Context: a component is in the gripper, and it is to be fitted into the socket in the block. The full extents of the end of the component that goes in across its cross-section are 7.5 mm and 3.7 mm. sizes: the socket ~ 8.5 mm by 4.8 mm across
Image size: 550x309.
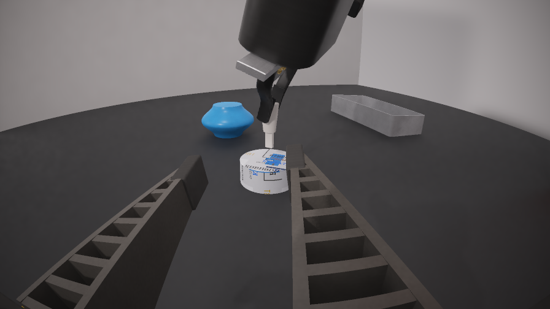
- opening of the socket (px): (269, 159)
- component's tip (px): (269, 147)
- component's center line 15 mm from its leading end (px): (269, 132)
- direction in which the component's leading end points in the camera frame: [-0.01, 0.93, 0.38]
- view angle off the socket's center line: 66°
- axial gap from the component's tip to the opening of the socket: 11.9 mm
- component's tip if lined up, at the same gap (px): (269, 148)
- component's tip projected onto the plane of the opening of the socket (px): (269, 158)
